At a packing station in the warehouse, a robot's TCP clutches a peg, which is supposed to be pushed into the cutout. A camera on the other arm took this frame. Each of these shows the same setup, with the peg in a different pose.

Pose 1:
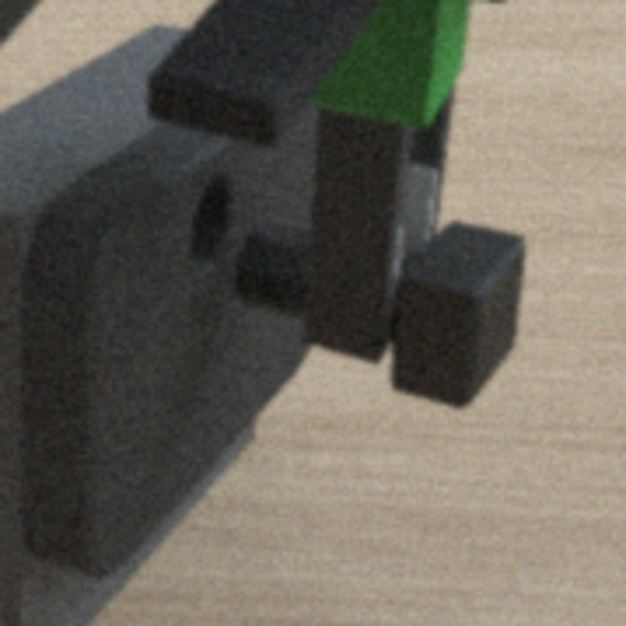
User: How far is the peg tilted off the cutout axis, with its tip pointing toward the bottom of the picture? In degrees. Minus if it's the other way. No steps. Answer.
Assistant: -2

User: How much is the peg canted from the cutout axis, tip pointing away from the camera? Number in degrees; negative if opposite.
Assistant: 4

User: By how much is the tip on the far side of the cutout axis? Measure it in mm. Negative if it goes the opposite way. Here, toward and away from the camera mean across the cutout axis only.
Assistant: 8.8
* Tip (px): [254, 262]

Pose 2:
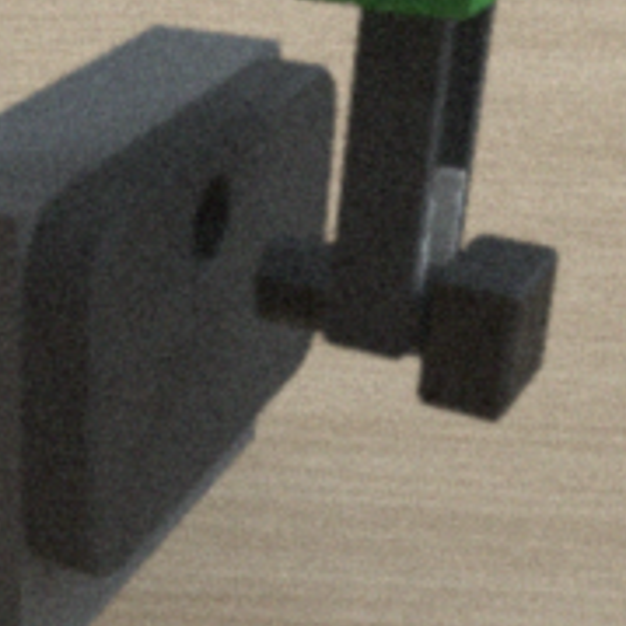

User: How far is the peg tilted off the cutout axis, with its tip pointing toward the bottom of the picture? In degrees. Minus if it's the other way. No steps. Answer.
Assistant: -1

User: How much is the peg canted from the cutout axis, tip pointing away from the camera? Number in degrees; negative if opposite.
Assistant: 3

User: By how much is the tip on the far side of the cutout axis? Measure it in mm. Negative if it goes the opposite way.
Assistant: 0.9
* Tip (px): [271, 275]

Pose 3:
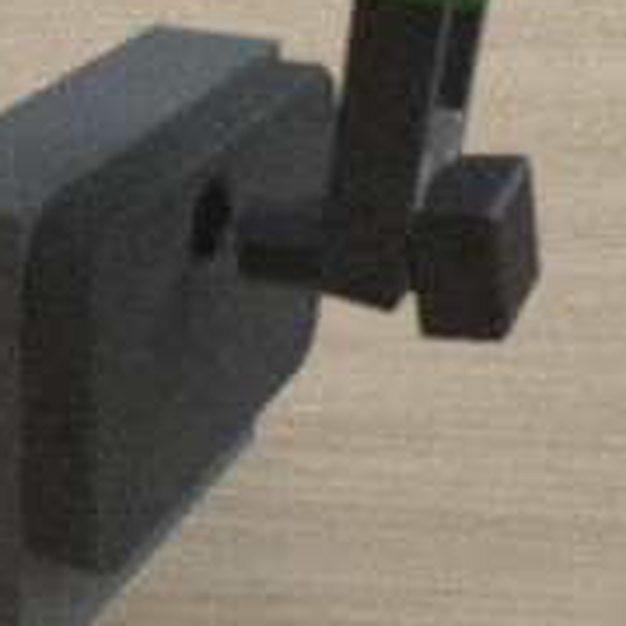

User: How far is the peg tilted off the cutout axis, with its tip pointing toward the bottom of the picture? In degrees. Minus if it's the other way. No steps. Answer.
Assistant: 9

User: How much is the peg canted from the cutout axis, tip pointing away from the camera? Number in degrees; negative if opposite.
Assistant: 4

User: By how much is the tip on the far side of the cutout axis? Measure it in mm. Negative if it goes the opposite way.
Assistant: -2.3
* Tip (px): [253, 240]

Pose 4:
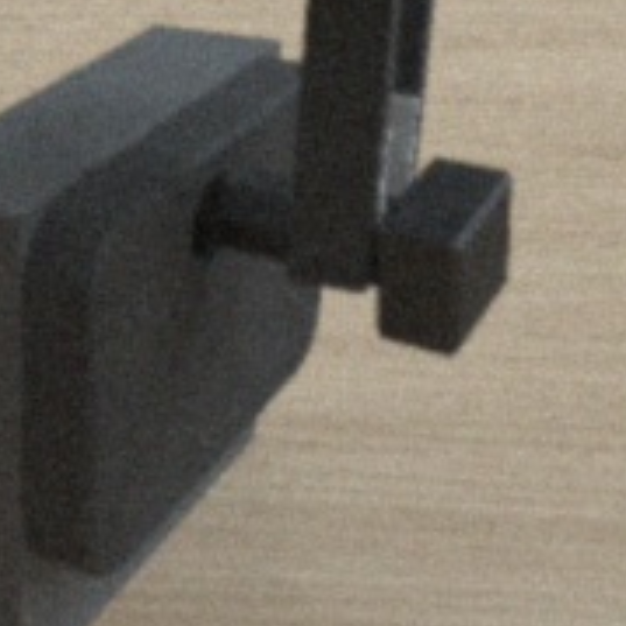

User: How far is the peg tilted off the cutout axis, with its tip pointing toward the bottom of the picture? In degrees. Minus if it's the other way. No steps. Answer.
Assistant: -2

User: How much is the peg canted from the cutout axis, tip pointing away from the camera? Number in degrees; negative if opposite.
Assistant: 6

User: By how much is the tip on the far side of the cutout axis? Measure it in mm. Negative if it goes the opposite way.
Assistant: 0.1
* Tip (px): [236, 207]

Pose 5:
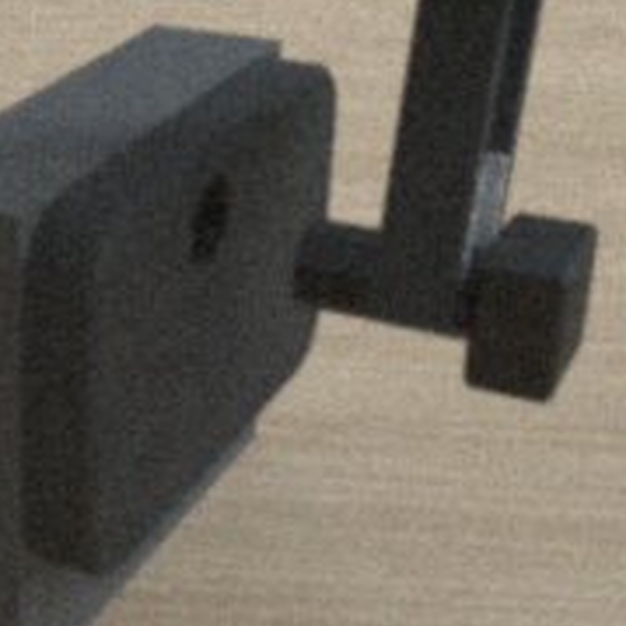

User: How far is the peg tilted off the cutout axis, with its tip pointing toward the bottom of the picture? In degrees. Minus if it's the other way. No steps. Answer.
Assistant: 0

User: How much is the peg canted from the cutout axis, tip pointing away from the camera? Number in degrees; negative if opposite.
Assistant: 0

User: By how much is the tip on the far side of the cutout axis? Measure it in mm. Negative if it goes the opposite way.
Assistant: 3.0
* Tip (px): [307, 261]

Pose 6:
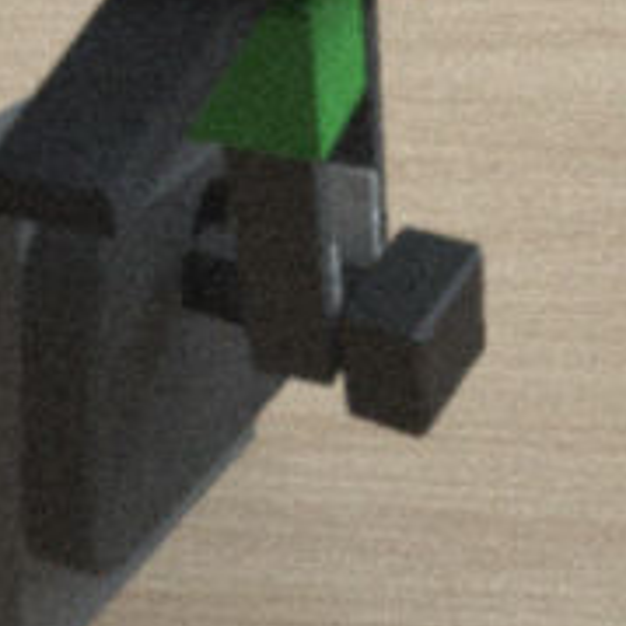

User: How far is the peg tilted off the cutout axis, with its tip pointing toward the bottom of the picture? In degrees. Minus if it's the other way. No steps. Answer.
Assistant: -4

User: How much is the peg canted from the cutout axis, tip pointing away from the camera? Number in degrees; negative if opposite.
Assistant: 7

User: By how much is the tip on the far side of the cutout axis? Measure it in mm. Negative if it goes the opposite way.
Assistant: -11.5
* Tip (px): [204, 268]

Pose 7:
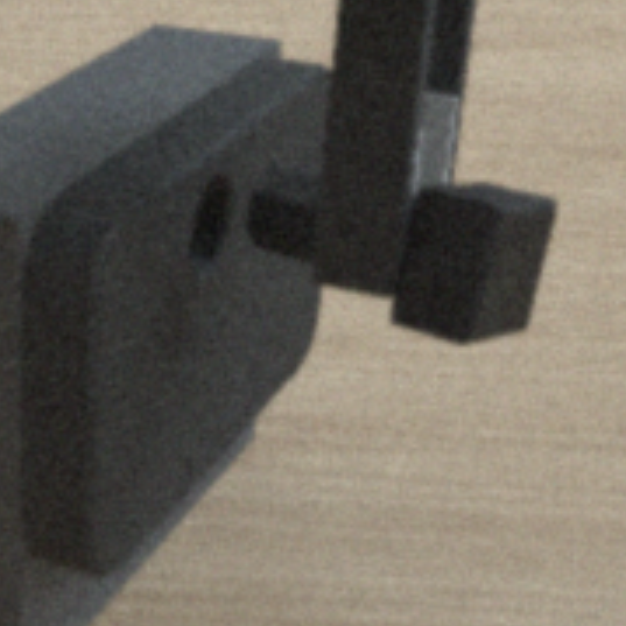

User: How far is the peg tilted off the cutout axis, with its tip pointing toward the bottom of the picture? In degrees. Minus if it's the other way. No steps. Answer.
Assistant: -5

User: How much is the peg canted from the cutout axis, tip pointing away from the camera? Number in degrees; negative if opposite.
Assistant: 11

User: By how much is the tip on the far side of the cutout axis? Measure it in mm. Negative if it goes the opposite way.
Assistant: -1.4
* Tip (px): [271, 205]

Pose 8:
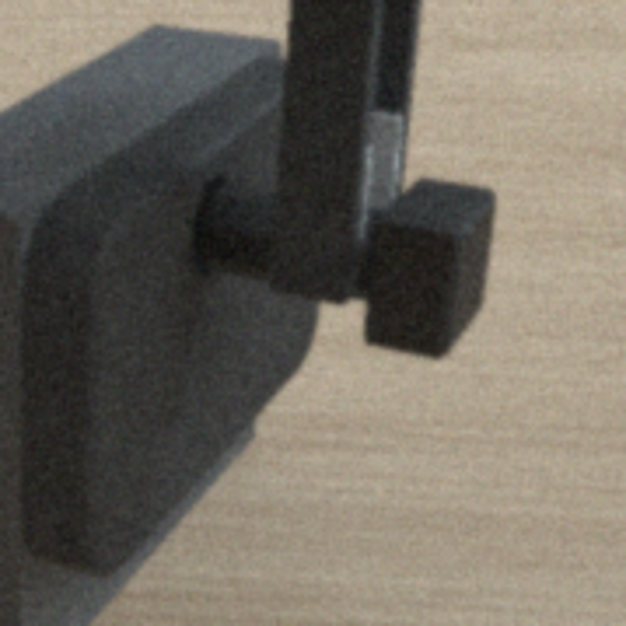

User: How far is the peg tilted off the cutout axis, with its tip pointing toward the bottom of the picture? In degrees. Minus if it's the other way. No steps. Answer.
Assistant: 0

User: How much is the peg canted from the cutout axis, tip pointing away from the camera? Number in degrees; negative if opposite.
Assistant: 0

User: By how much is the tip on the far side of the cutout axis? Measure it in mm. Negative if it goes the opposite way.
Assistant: 0.0
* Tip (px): [217, 225]
